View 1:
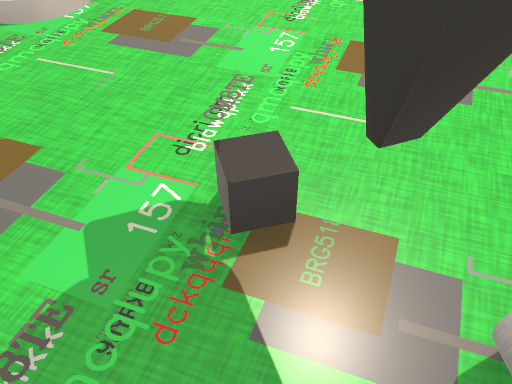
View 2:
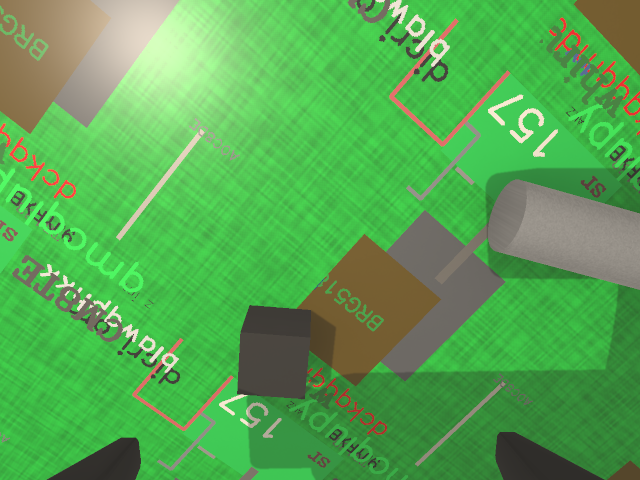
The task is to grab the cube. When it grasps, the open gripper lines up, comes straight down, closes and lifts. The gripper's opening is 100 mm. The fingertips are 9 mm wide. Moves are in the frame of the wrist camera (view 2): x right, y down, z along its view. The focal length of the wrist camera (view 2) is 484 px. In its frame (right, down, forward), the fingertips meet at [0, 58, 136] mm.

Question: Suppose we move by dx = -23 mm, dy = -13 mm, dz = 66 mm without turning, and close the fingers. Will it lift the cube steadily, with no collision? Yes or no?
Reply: Yes

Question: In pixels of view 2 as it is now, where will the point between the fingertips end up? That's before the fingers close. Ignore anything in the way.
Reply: [264, 349]

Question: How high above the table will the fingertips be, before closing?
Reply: 12 mm

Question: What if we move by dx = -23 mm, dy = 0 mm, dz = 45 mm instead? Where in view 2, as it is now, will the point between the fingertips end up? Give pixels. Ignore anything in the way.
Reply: [258, 396]

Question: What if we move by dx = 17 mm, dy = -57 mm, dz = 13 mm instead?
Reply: [373, 245]

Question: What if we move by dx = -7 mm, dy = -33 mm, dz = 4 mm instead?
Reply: [295, 328]
